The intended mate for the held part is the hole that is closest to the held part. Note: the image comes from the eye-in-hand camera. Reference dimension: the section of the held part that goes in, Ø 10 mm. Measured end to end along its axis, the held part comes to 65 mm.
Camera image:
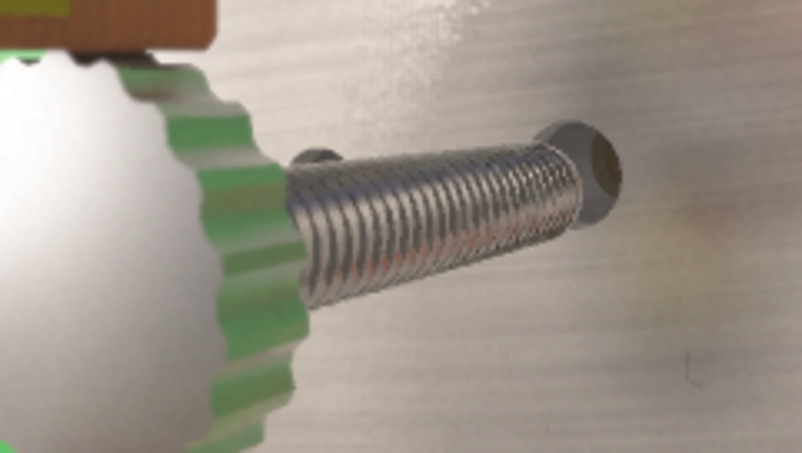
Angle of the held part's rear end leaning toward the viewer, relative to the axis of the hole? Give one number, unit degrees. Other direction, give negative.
-1.5

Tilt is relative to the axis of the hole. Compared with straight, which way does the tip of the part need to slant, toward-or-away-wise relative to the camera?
Away from the camera

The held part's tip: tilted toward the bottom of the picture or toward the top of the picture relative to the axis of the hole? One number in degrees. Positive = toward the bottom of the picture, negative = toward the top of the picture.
1.9

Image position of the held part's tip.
[538, 191]

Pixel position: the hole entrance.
[571, 175]

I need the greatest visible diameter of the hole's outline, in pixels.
109 px

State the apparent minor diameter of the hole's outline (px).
99 px

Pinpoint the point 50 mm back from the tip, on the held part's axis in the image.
[222, 253]

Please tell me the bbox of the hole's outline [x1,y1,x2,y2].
[521, 120, 621, 229]

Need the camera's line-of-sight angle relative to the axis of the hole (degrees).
21.4°

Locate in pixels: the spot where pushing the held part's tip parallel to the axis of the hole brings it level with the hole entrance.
[572, 181]

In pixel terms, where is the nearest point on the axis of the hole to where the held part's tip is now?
[537, 184]

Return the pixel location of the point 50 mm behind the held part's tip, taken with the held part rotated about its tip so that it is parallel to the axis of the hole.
[244, 275]

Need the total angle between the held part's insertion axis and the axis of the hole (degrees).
2.4°
